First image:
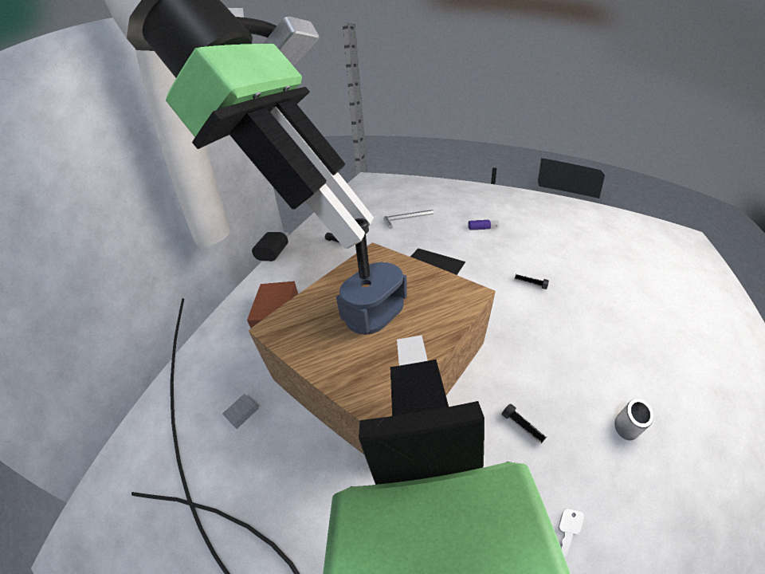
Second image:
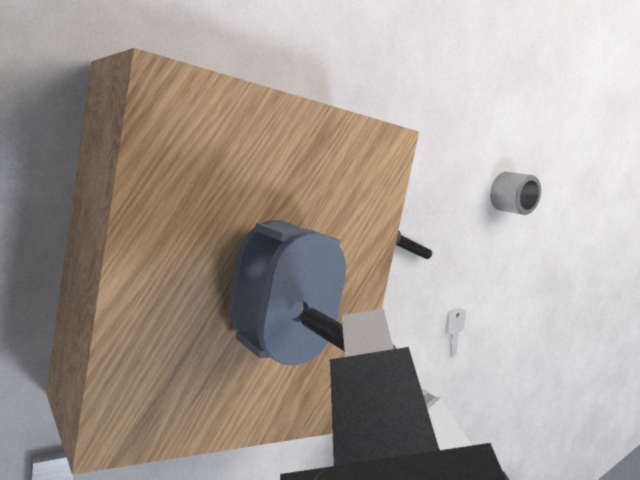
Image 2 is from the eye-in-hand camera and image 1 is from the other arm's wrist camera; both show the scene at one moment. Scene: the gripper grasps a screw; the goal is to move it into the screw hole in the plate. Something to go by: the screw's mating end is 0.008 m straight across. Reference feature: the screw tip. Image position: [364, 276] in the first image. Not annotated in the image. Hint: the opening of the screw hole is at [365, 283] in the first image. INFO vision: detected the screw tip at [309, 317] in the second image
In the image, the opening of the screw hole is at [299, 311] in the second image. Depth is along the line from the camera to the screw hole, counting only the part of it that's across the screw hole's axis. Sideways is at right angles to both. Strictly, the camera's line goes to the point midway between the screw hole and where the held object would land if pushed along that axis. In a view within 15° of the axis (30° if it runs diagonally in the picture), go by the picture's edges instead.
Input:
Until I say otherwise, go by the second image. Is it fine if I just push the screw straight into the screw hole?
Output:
Yes. It's lined up and straight, so slide it straight in.
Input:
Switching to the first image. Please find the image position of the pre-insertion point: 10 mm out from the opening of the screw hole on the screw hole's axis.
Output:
[364, 272]
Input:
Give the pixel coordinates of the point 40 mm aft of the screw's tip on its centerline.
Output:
[359, 227]
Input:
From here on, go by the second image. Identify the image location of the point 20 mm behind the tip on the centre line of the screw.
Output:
[340, 335]
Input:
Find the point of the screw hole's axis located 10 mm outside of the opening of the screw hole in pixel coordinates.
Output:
[314, 320]
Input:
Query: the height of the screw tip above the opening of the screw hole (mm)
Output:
6.6 mm
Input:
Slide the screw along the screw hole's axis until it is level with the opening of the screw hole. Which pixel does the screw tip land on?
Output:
[299, 311]
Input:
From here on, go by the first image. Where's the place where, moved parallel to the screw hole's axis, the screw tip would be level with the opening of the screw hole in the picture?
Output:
[365, 283]
